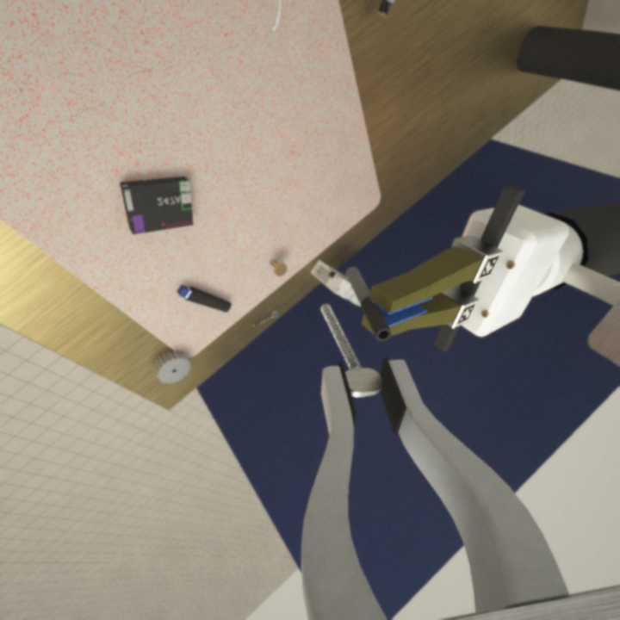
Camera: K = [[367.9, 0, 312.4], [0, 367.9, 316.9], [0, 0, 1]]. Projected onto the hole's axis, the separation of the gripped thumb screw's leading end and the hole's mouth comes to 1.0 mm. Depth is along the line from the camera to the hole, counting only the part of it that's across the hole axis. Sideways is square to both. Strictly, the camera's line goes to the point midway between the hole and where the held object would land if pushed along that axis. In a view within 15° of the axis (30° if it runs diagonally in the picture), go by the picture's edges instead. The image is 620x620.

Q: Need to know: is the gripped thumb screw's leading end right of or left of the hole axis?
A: left
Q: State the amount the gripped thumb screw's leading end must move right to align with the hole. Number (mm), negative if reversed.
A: 17.9
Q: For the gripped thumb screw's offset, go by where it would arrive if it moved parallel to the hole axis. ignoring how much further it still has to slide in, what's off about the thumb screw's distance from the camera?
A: it's too close
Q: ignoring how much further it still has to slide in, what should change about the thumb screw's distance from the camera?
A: make it farther
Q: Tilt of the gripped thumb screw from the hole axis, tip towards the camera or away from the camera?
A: towards
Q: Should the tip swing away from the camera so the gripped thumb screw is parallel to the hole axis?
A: yes
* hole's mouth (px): (383, 334)
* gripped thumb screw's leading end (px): (325, 307)
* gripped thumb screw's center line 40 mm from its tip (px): (364, 385)
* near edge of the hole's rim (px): (382, 331)
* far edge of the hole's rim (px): (385, 338)
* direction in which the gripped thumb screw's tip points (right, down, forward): [-0.29, -0.65, 0.70]
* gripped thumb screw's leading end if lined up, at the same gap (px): (384, 336)
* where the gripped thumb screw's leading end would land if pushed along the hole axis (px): (324, 305)
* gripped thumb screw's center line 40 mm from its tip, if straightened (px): (350, 380)
